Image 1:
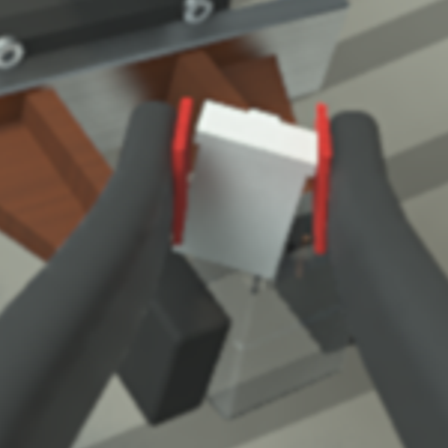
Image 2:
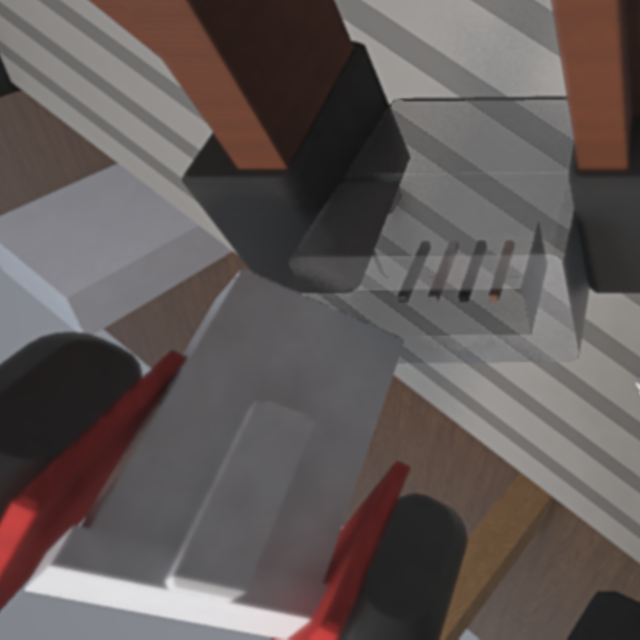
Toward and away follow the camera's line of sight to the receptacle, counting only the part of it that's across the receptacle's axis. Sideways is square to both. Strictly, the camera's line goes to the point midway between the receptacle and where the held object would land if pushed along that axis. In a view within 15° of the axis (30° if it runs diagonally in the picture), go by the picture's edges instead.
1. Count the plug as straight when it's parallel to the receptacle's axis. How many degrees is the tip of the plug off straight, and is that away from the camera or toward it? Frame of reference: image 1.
4°, away from the camera
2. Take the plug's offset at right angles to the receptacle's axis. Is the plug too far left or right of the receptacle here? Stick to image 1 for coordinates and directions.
left
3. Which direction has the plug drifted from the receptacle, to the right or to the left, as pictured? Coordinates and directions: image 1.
It has drifted to the left.
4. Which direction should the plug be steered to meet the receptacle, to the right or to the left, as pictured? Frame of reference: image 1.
It should be steered to the right.
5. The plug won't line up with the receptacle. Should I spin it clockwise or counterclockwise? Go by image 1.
Spin it 46° counterclockwise.
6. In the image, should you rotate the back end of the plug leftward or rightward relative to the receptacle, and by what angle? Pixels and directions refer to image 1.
Leftward, 4°
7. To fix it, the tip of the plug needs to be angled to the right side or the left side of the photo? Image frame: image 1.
It needs to be angled to the right side.
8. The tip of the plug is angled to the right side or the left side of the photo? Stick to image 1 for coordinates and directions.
It is angled to the left side.
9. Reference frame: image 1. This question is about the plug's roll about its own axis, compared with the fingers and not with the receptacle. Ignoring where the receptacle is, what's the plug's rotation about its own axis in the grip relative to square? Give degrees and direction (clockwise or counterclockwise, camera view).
8° clockwise
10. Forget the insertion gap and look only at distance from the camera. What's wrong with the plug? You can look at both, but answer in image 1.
Too close to the camera.
